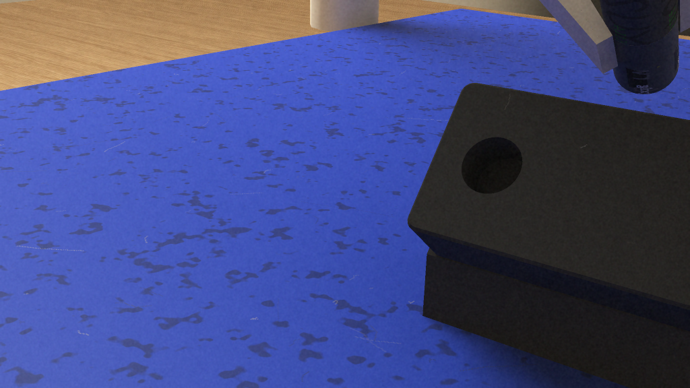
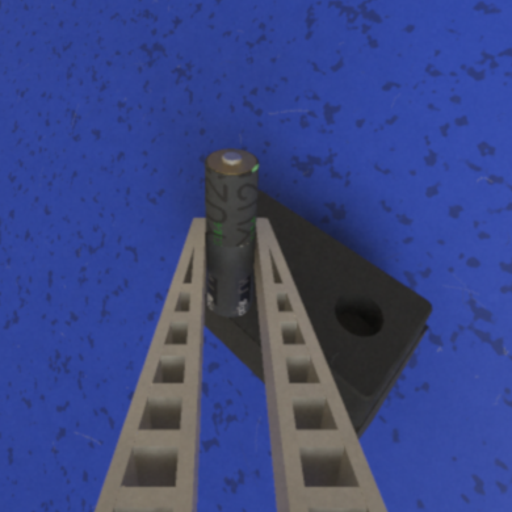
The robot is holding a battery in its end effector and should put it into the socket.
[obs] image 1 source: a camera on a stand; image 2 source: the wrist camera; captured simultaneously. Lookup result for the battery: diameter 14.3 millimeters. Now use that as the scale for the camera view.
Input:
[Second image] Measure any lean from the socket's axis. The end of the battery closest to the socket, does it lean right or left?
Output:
It leans right.

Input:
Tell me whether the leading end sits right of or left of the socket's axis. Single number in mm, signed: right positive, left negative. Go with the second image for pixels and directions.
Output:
-40

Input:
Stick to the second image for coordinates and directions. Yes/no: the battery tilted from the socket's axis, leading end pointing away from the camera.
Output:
No

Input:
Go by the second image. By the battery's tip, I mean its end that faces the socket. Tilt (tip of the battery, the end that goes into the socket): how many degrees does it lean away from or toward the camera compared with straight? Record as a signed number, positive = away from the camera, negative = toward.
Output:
-9.5°
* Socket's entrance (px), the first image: (491, 165)
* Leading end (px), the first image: (645, 65)
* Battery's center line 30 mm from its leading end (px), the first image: (639, 6)
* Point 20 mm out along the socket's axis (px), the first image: (466, 127)
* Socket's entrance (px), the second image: (358, 313)
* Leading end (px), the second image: (229, 299)
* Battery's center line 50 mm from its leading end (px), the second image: (231, 160)
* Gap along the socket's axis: 7 mm
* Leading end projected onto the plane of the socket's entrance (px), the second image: (229, 312)
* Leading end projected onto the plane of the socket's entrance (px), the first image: (649, 81)
